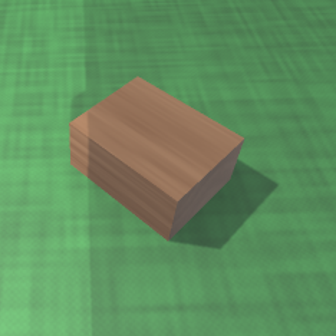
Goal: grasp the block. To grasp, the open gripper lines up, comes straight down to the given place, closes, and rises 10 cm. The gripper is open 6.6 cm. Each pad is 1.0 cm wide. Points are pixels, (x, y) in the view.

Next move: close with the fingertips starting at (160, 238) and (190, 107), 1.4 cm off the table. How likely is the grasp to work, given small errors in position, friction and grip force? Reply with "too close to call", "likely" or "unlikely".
likely
